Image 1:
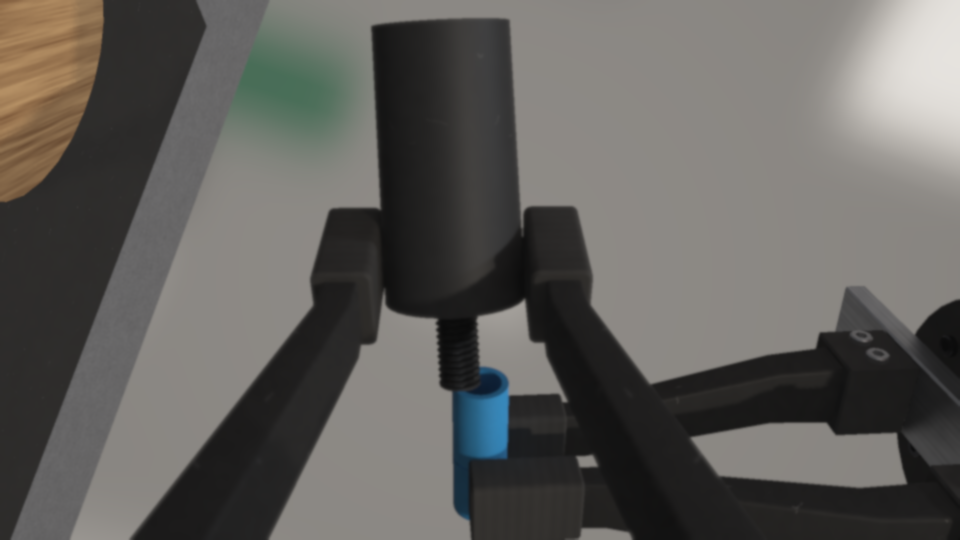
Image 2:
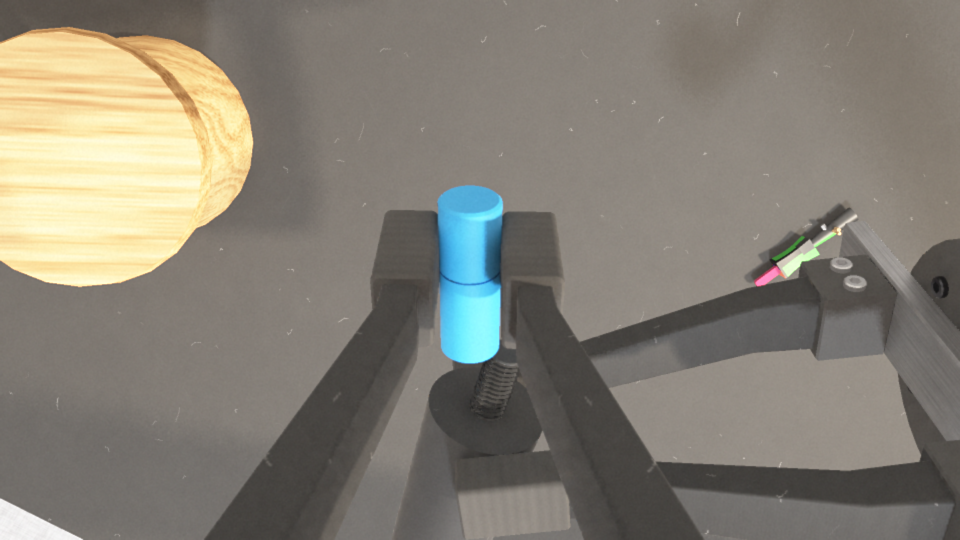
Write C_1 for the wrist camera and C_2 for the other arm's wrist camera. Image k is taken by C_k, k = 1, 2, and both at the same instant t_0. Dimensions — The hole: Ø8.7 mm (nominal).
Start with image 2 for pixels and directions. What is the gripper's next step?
Tilt the held object's rear end 13.8° to the right, pivoting on its tip. Shift the held object 7.5 mm to the left and 4.4 mm nearer to the camera. Then push it straight in.
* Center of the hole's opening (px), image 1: (480, 382)
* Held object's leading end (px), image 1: (460, 384)
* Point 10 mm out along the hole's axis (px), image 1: (480, 339)
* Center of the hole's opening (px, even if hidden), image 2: (469, 344)
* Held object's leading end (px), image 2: (507, 351)
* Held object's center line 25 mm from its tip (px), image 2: (477, 434)
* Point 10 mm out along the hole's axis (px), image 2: (469, 383)
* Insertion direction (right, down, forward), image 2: [0.01, -0.84, -0.55]
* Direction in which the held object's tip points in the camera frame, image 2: [0.24, -0.79, -0.56]
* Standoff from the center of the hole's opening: 5.0 mm
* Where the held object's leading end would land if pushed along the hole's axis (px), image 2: (507, 331)
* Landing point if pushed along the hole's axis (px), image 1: (460, 406)
